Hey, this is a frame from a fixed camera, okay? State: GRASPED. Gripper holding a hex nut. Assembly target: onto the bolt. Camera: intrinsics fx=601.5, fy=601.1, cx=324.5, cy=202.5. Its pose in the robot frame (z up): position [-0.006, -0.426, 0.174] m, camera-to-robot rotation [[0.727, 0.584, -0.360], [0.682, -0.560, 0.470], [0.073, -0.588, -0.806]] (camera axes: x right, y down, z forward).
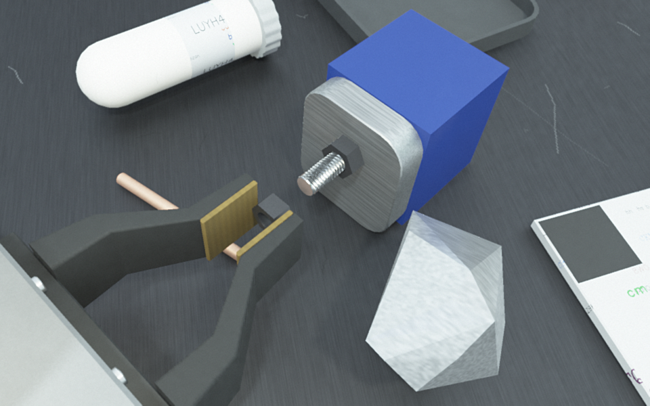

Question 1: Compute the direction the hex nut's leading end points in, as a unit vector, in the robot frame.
[0.02, 1.00, 0.04]
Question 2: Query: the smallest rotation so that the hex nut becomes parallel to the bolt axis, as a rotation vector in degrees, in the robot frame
[-2, 0, 1]
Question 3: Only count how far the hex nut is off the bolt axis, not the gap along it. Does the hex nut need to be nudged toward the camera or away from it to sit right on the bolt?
Away from it
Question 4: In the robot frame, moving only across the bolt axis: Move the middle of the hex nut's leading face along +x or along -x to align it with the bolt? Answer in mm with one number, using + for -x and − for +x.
+3
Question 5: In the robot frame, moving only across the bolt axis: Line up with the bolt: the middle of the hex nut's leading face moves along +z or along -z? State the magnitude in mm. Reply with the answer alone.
-z, 2 mm
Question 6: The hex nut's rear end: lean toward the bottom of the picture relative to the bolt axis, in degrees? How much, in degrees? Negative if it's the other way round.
0
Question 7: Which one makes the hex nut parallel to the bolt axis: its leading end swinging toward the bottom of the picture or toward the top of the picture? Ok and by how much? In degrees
0°
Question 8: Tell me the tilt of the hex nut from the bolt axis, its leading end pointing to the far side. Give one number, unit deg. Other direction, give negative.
-2
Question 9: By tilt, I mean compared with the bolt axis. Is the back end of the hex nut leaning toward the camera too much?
No
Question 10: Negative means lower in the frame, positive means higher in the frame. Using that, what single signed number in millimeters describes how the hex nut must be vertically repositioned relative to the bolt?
+1 mm
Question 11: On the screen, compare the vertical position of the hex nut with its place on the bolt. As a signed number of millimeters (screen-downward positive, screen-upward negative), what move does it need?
-1 mm
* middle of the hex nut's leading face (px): [281, 210]
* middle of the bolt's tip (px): [304, 186]
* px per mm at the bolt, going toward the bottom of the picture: 2.9
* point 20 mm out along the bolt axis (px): [261, 220]
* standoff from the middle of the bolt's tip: 14 mm
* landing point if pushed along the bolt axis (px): [311, 187]
